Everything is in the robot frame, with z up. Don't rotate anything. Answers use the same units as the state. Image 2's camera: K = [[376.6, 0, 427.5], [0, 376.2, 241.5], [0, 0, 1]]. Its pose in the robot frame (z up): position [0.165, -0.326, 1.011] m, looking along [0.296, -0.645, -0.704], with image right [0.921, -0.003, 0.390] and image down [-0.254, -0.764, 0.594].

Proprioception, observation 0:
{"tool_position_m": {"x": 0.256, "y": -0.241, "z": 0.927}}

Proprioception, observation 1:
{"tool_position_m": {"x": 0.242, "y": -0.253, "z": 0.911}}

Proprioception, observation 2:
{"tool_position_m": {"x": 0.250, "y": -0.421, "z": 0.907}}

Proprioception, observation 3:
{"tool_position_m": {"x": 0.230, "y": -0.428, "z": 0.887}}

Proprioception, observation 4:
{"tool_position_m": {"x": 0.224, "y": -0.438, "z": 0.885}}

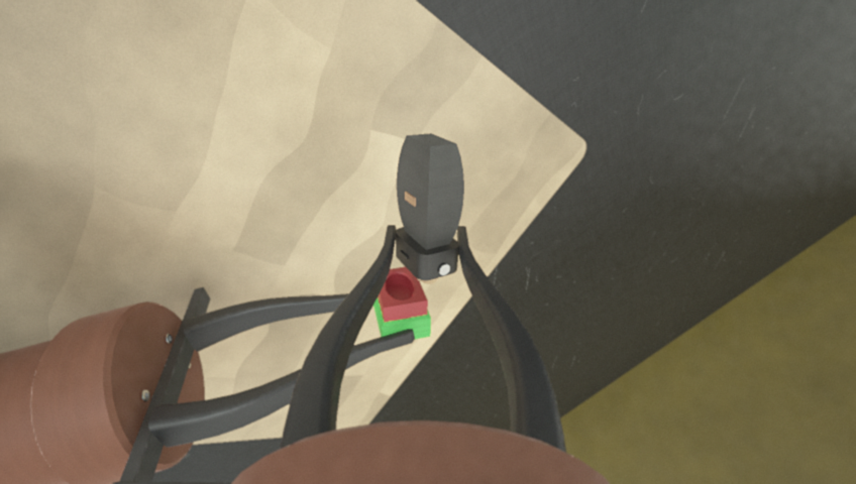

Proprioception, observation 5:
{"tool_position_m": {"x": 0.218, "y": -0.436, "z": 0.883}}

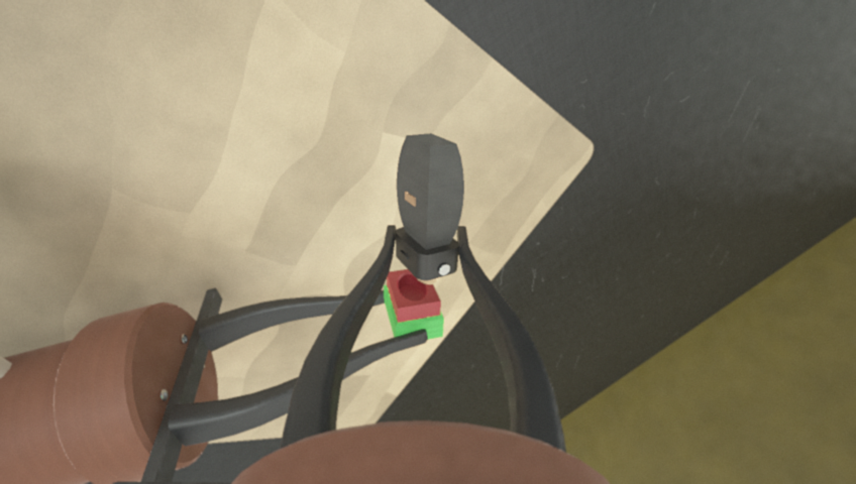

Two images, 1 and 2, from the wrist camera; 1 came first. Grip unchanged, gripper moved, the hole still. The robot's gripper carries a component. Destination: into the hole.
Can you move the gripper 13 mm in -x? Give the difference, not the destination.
{"x": -0.013, "y": 0.000, "z": 0.000}
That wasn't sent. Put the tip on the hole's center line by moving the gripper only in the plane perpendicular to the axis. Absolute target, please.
{"x": 0.215, "y": -0.437, "z": 0.875}
